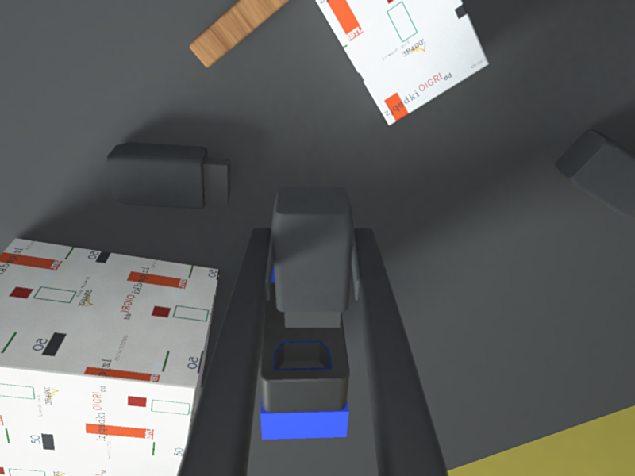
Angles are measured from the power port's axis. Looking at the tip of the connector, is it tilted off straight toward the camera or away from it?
Away
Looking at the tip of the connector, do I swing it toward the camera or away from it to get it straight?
Toward
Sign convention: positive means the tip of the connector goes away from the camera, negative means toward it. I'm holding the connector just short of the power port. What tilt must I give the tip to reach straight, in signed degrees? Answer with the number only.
-3
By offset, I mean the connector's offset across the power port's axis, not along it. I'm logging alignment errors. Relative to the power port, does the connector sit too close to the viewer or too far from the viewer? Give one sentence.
It sits too far from the viewer.
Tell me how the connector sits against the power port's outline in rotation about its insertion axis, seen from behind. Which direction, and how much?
Clockwise, 3 degrees
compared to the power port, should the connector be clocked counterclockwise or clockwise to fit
counterclockwise
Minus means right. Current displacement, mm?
-3.5 mm
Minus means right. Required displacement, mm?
3.5 mm
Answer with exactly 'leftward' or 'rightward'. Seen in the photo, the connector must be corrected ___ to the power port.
leftward
